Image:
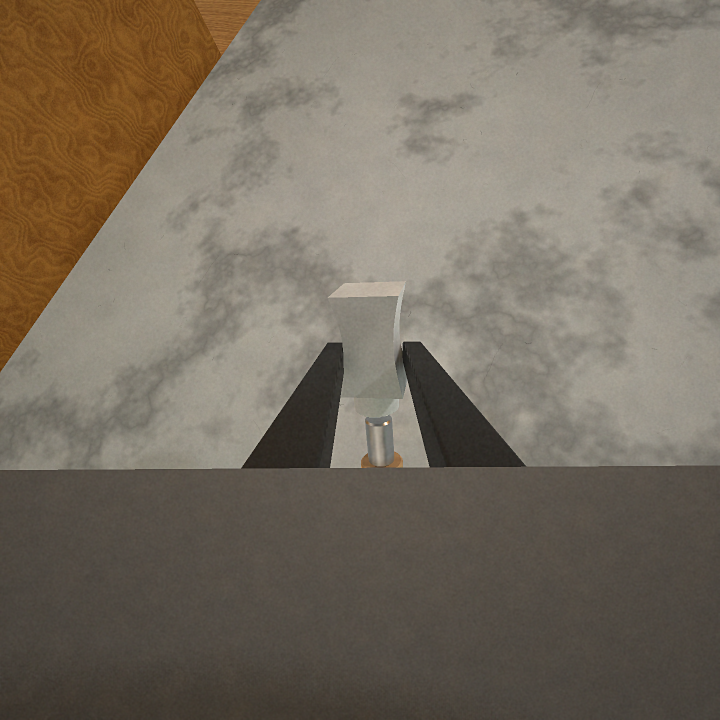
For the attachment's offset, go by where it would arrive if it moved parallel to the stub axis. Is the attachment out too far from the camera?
No
